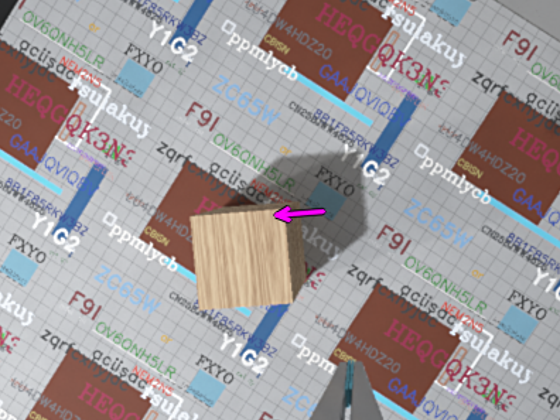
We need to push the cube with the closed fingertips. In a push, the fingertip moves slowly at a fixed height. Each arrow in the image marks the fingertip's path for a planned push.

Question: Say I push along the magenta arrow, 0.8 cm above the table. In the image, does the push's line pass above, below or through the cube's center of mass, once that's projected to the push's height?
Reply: Above it

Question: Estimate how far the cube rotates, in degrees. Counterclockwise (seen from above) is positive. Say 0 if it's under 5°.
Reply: 25
